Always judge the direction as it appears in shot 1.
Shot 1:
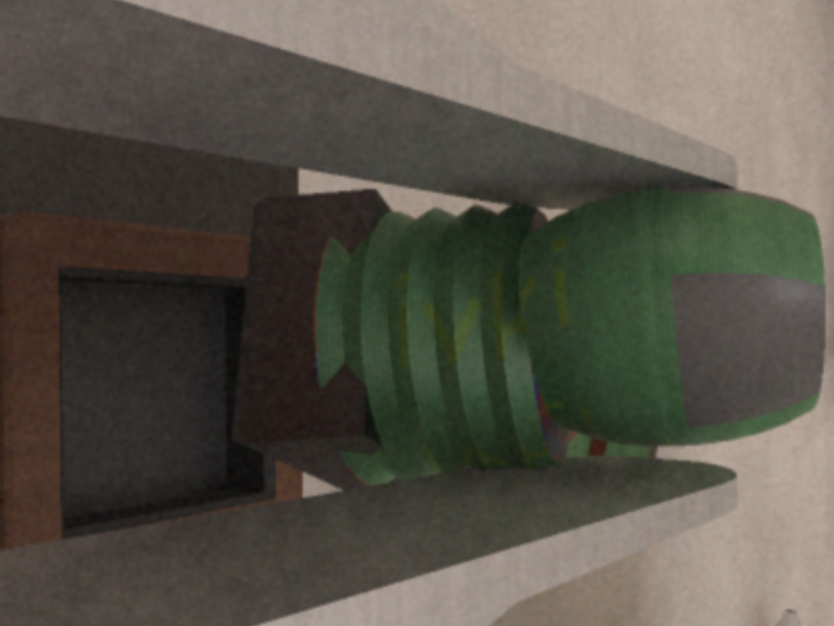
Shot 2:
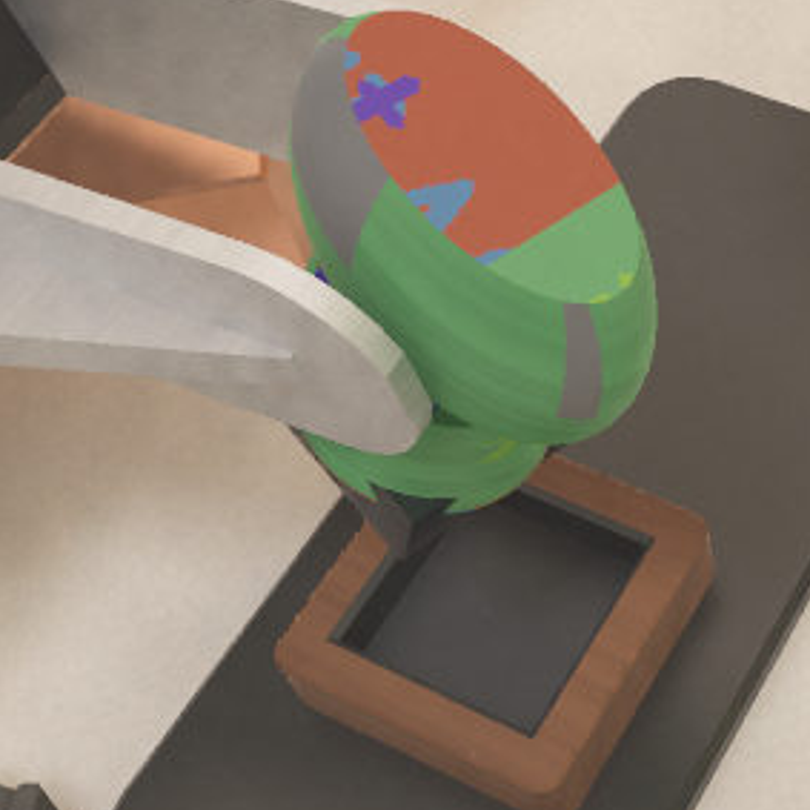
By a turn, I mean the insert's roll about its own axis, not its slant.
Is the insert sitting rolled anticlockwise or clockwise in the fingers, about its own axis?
clockwise

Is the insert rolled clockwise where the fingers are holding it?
yes
